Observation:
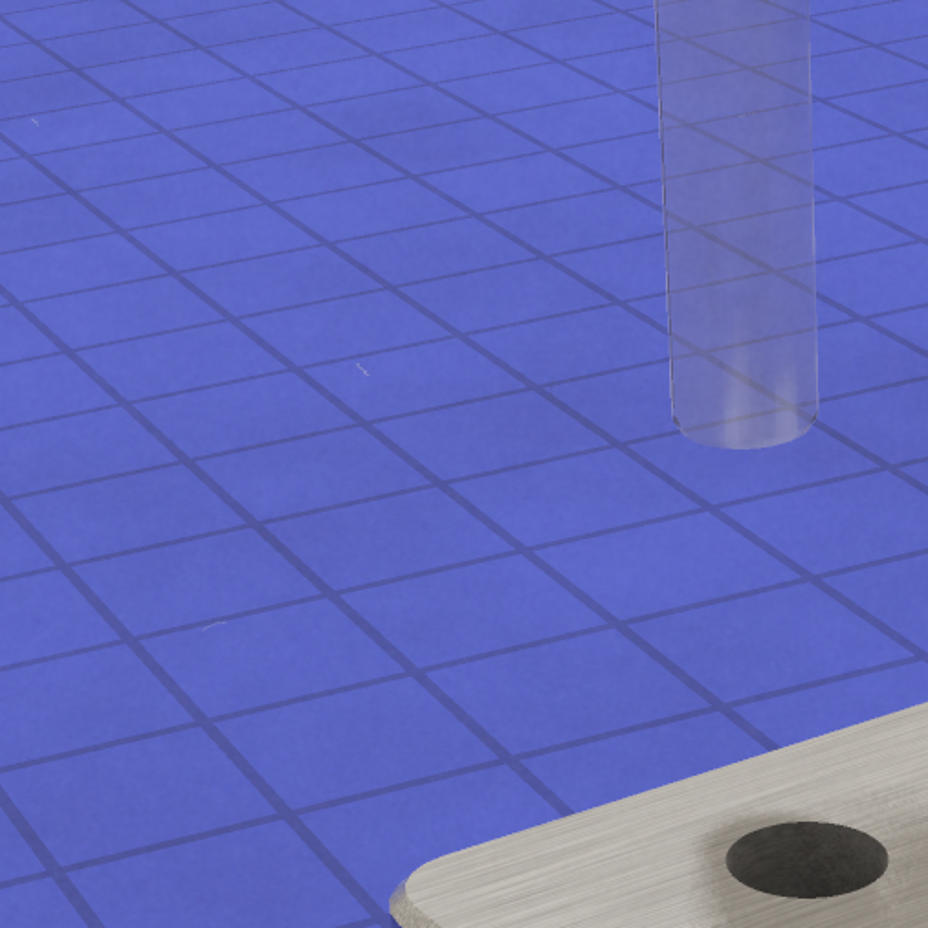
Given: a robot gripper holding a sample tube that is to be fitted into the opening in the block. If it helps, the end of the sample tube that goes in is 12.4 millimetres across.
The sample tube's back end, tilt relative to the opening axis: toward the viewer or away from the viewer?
Toward
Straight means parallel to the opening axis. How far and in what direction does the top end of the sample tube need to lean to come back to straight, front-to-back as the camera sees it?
2° away from the camera
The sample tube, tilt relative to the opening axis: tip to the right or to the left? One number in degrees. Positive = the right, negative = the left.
0
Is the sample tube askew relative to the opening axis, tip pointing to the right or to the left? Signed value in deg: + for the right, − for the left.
0
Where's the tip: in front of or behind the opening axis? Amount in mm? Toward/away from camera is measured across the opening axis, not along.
19.1 mm behind
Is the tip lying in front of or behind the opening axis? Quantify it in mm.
19.1 mm behind
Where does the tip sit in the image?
(745, 423)
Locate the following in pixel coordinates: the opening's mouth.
(806, 859)
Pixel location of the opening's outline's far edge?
(805, 821)
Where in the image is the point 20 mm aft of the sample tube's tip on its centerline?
(738, 198)
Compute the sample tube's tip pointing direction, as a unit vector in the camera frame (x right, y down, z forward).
[0.08, 0.91, 0.41]
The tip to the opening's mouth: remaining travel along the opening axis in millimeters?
31.4 mm
